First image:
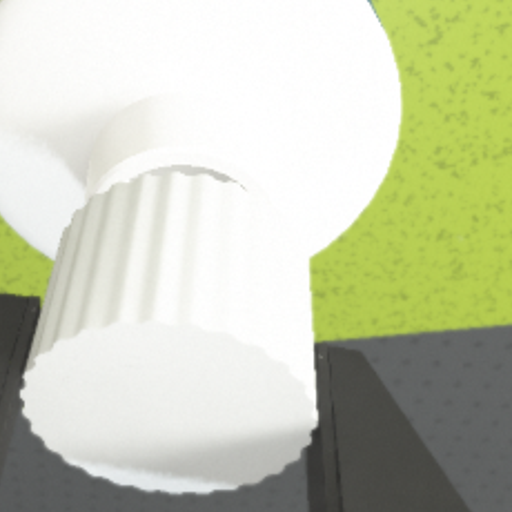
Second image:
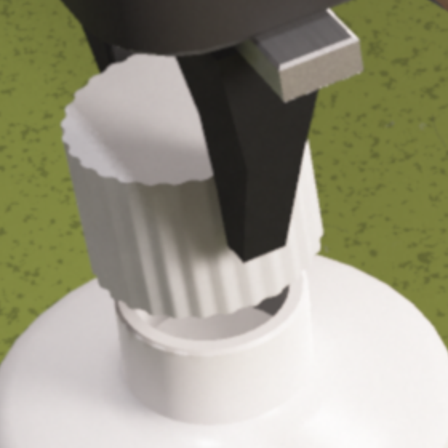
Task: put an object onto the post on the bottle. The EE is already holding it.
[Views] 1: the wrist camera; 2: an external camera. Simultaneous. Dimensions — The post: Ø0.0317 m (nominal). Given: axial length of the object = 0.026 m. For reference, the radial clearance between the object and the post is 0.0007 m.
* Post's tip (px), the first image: x=181, y=231
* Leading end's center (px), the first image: x=181, y=271
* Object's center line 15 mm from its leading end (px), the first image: x=173, y=348
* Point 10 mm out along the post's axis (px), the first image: x=181, y=274
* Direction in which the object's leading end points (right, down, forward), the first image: [0.10, -0.70, 0.70]
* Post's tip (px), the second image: x=210, y=287
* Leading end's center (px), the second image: x=206, y=244
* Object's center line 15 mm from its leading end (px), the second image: x=192, y=170
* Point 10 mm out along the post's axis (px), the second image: x=205, y=241
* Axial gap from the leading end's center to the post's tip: 9 mm
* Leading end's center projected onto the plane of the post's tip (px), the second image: x=211, y=287
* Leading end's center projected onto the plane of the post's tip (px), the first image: x=181, y=231

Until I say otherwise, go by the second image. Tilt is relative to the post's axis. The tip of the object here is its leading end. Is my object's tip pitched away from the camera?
No.

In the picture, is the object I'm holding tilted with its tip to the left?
No

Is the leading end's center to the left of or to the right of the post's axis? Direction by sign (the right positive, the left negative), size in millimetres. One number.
0
